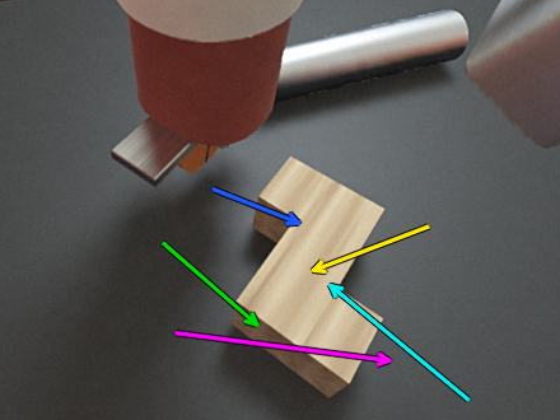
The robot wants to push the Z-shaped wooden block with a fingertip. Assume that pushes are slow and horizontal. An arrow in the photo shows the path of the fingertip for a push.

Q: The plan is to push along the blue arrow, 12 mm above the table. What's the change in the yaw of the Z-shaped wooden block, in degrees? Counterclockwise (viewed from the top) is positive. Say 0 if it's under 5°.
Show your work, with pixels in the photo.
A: The push goes from (213, 189) to (298, 222).
In the photo, it goes mostly right.
The center of mass is at (308, 266).
The push's line passes above the center of mass.
Pushing right, above the center of mass, turns it clockwise.
Answer: -16
